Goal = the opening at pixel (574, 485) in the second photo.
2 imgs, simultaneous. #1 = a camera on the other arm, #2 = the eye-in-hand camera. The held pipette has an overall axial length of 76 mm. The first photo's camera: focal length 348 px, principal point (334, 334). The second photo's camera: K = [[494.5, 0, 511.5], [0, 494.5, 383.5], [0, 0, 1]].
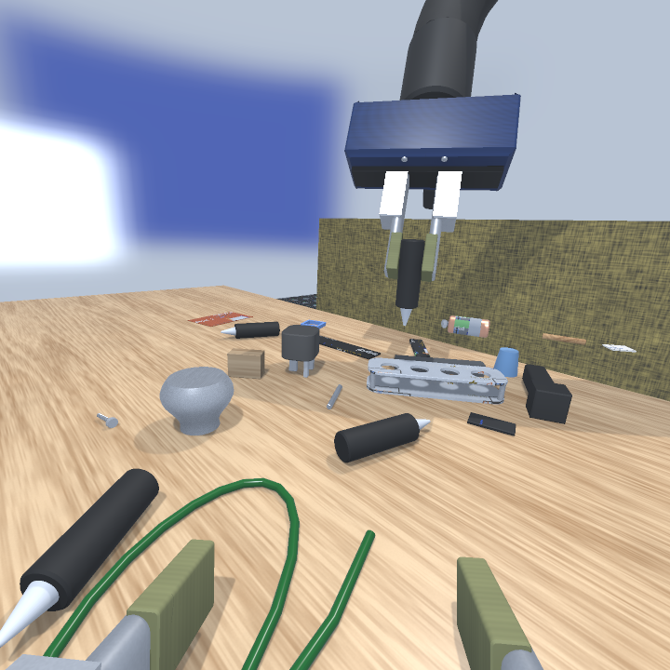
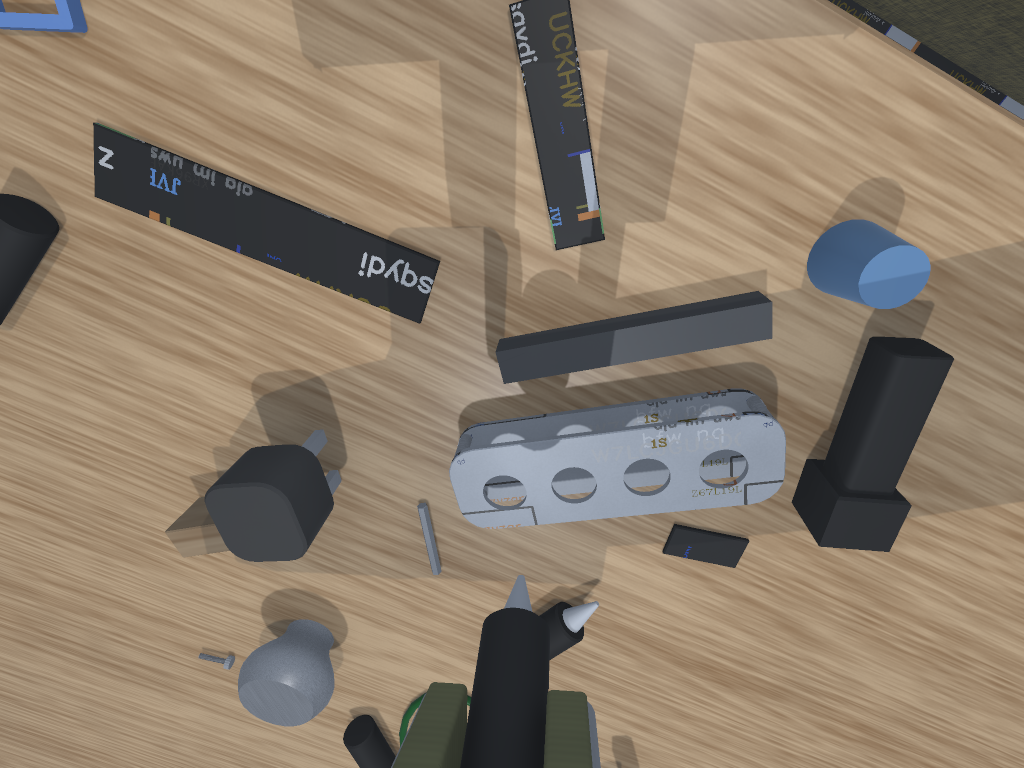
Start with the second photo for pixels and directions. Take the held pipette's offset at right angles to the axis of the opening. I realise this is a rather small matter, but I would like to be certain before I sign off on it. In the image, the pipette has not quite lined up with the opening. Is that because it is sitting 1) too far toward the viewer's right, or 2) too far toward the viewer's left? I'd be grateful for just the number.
2

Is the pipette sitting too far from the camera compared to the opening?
Yes

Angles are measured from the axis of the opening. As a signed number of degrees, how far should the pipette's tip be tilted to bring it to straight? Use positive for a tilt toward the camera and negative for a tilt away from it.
-3°

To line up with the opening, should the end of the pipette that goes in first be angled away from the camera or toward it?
away

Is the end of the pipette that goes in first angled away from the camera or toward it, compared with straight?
toward
